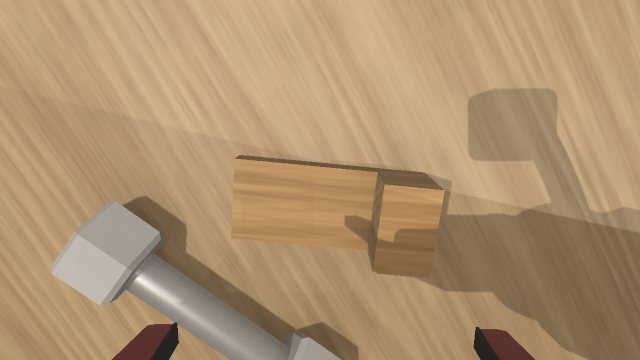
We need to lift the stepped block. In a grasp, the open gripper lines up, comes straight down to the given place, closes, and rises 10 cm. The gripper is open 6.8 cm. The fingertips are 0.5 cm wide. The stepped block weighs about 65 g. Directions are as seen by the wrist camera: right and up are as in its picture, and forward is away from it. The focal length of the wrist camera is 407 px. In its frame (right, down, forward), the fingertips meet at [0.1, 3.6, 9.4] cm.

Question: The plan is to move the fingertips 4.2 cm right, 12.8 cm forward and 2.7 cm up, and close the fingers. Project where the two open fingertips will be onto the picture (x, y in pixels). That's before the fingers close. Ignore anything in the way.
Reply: [337, 194] and [462, 195]

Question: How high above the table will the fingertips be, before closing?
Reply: 2.2 cm

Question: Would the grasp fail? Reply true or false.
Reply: false
